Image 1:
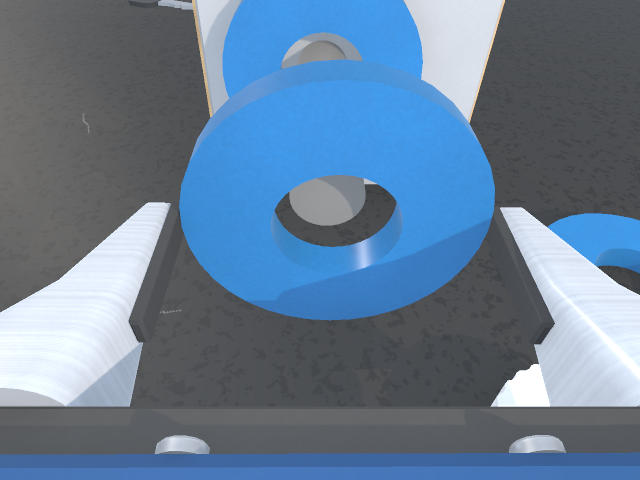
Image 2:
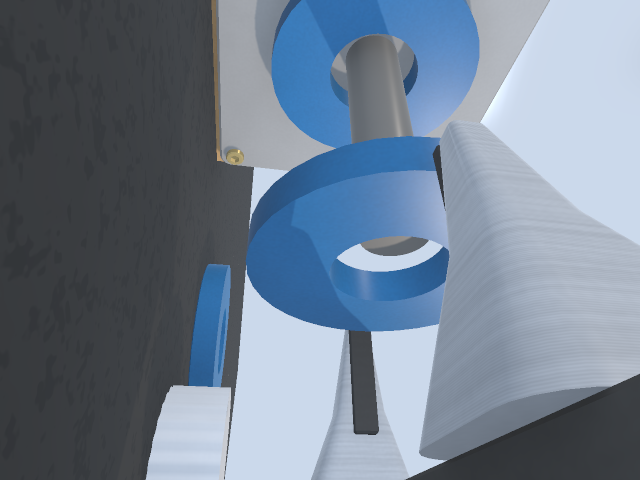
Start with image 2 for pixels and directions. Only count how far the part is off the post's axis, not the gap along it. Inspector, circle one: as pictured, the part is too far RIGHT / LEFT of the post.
Left
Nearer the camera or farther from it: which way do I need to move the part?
Nearer the camera.
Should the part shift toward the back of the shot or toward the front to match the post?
Toward the front
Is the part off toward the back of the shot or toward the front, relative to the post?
Toward the back
